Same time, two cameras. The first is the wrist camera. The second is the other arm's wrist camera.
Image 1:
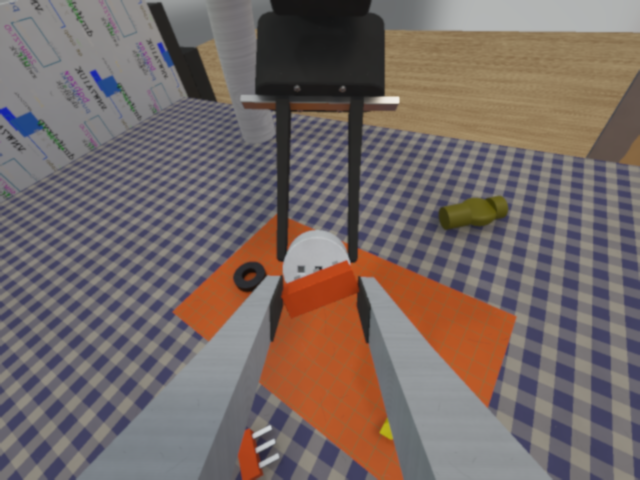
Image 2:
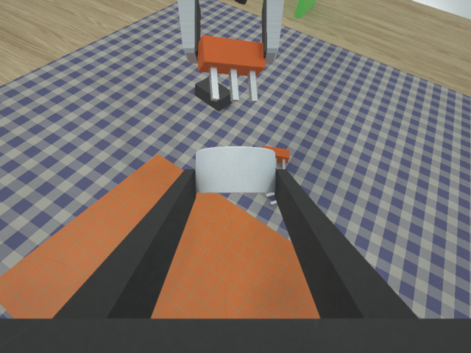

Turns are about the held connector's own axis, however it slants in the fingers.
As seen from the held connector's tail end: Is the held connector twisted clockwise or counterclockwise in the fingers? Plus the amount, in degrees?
22° counterclockwise
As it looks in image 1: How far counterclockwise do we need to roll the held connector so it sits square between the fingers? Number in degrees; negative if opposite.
-22
